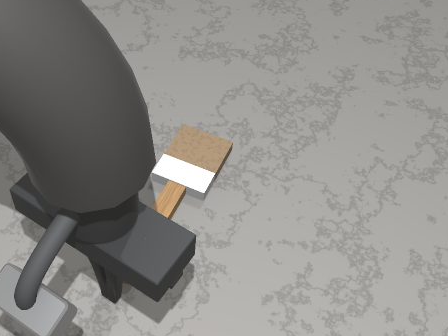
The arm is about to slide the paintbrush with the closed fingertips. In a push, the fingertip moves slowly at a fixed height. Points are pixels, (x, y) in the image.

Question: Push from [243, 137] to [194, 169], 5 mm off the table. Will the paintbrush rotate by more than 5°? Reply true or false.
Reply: false
